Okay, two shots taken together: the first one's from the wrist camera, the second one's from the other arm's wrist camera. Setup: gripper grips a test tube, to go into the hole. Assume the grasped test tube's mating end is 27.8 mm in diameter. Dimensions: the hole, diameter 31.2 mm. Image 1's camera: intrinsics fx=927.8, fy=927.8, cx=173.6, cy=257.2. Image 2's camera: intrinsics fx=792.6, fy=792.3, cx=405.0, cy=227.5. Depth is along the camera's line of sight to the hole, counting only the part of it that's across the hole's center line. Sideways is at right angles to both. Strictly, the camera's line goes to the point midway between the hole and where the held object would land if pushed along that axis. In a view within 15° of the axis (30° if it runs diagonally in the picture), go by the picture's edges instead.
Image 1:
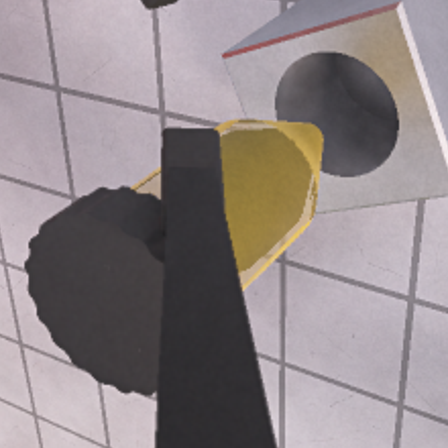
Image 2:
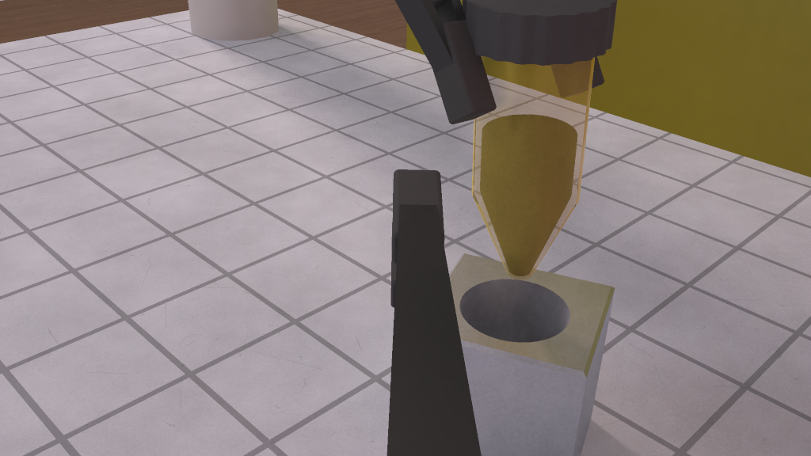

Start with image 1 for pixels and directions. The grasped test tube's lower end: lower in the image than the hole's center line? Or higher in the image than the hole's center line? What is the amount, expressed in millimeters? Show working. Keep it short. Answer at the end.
Tip at (309, 137), hole at (334, 116)
Gap along the axis ≈ 12.4 mm
Pushed straight in, it lands at (333, 115)
Its miss has a component of 1.5 px up in the image
Scale that way ≈ 4.33 px/mm
Offset = 1.5 / 4.33 = 0.3 mm
=> Higher, 0.3 mm

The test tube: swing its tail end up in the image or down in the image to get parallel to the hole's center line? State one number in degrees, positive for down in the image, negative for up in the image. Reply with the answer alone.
+1

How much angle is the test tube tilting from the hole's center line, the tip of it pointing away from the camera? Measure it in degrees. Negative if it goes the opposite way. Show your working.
If it were straight, the test tube would be seen about 37° from end-on
It's seen about 34° from end-on
Its tail end leans 37 - 34 = 3° closer to the camera, so its tip points farther from the camera
=> +3
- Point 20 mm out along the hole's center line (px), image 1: (294, 152)
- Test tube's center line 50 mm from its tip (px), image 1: (189, 238)
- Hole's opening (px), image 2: (514, 308)
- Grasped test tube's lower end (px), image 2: (519, 272)
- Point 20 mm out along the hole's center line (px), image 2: (521, 248)
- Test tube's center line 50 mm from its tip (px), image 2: (531, 102)
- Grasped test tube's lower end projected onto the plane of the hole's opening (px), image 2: (515, 309)

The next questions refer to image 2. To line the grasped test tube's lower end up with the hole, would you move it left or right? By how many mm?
Left, 0.3 mm
